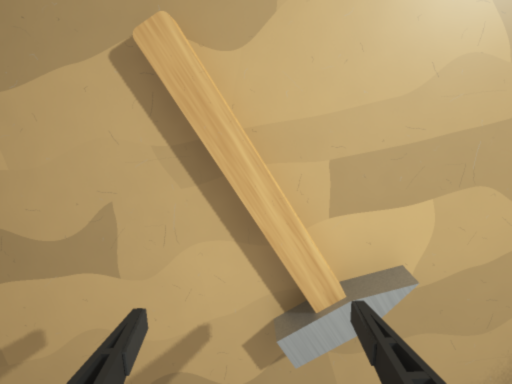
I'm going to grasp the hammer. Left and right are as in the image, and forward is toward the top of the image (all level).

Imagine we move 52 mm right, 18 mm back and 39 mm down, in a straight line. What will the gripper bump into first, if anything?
Nothing
